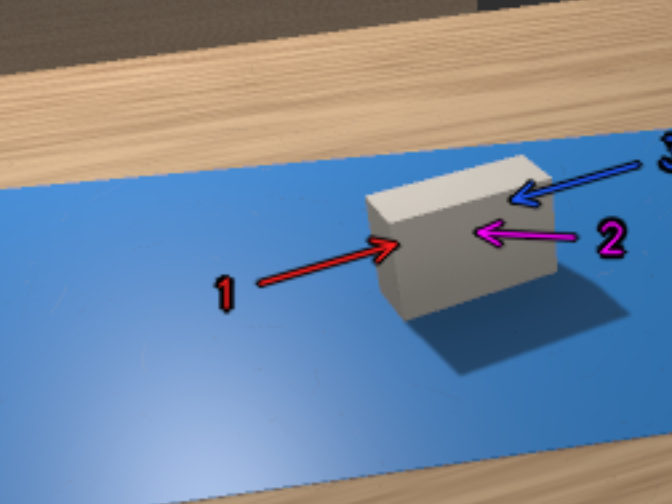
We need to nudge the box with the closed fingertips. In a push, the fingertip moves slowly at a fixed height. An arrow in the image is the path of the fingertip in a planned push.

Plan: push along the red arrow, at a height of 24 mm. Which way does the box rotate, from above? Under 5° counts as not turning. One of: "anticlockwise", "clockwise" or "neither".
neither
